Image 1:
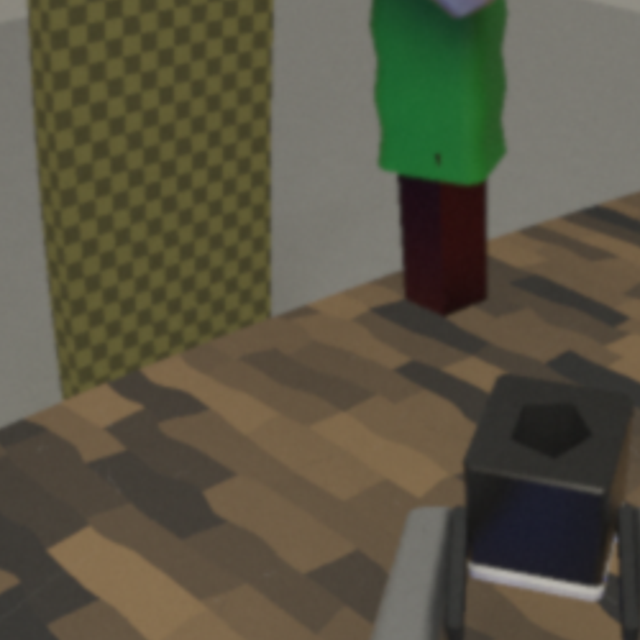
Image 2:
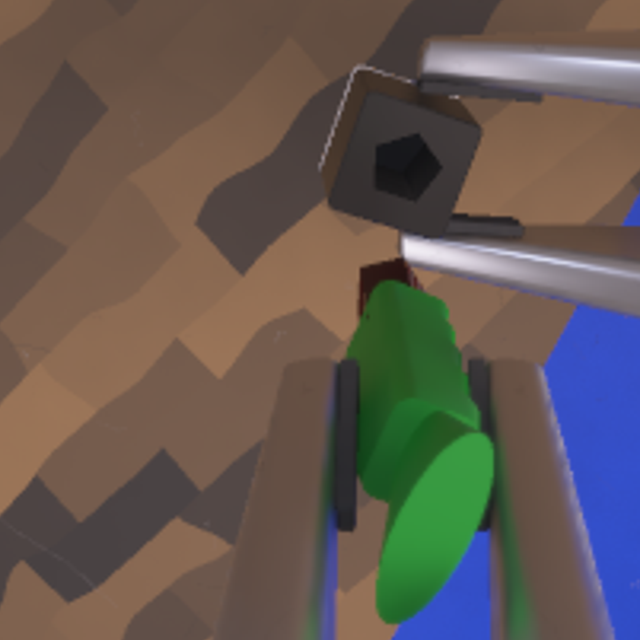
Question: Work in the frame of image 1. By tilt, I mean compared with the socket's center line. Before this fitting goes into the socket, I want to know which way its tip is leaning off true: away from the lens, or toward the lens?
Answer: Toward the lens

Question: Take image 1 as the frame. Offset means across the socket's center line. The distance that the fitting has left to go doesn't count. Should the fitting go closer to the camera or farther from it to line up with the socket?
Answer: Closer

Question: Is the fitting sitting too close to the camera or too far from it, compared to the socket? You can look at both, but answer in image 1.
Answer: Too far

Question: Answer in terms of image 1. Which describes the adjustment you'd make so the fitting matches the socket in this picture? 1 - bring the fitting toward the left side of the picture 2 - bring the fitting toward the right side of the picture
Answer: 2

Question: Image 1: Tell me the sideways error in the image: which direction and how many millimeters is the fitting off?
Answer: Left, 12.5 mm
